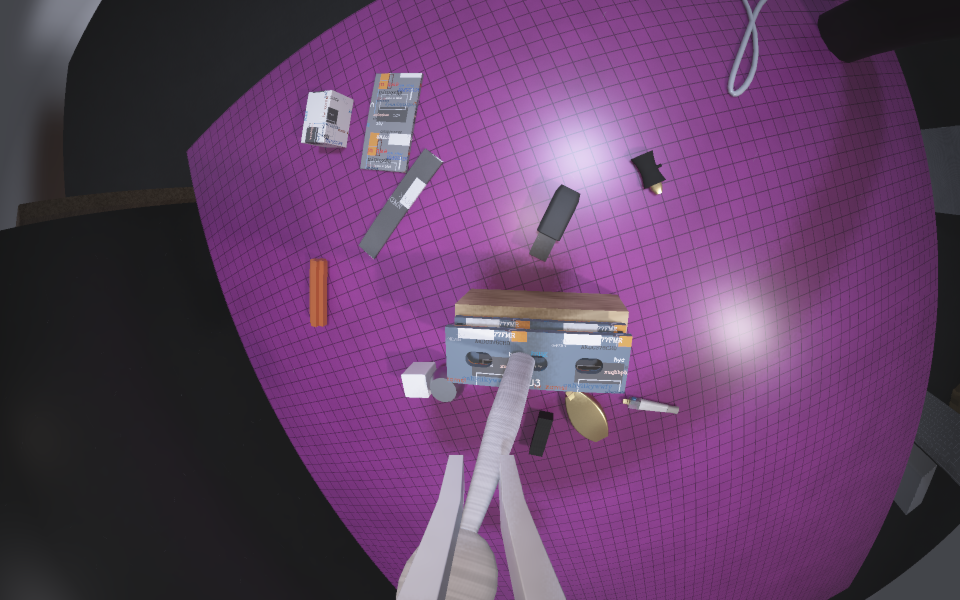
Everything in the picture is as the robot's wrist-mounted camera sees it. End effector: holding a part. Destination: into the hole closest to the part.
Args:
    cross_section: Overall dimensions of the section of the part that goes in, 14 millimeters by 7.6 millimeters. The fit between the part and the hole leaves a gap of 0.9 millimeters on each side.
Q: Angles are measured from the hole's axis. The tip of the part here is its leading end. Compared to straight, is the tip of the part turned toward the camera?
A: Yes
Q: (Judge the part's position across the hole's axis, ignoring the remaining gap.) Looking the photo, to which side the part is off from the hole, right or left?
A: Left
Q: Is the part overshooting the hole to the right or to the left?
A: left
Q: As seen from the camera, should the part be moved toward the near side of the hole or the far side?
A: far
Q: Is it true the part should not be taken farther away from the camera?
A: No
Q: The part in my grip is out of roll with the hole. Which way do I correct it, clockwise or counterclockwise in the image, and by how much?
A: Counterclockwise, by 10°.
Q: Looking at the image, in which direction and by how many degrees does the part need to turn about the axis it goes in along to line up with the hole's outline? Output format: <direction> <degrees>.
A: counterclockwise 10
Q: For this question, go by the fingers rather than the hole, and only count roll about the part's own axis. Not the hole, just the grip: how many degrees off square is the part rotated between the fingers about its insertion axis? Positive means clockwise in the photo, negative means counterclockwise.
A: 8°
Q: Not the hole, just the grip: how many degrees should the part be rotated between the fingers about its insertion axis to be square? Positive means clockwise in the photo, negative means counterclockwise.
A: -8°
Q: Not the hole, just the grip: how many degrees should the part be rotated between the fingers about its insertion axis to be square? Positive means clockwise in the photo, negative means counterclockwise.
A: -8°
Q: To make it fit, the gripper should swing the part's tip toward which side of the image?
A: Left
